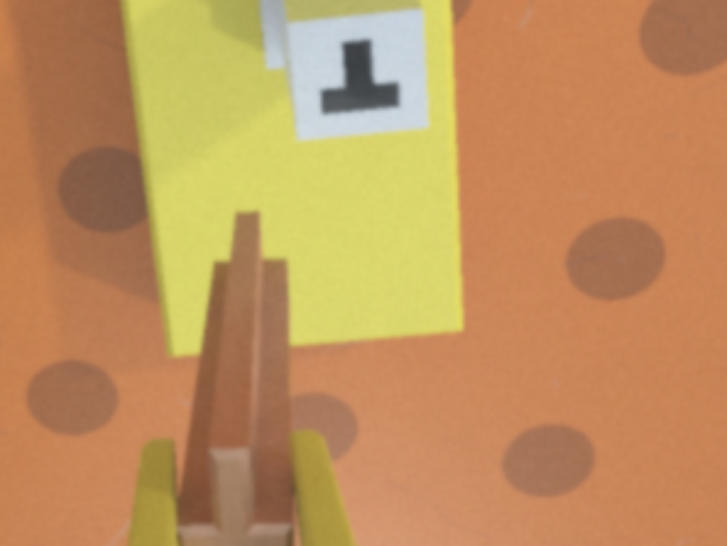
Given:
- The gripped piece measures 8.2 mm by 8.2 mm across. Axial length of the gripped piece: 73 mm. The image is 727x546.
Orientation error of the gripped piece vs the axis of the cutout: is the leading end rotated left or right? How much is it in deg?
right, 1°
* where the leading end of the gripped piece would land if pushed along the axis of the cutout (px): [246, 219]
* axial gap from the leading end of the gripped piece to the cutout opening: 5.8 mm
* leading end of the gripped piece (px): [249, 246]
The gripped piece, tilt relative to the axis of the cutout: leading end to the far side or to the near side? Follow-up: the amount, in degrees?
far side, 18°
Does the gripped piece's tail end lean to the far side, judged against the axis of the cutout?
no
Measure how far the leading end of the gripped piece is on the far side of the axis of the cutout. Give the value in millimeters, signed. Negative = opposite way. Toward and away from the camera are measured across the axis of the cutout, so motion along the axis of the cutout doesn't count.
15.7
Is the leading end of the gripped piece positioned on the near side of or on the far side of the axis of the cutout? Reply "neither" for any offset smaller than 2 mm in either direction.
far side
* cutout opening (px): [358, 76]
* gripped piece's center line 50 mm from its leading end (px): [239, 395]
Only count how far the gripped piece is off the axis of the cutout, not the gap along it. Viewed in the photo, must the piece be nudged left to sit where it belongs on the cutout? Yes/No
No
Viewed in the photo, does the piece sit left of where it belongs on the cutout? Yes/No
Yes
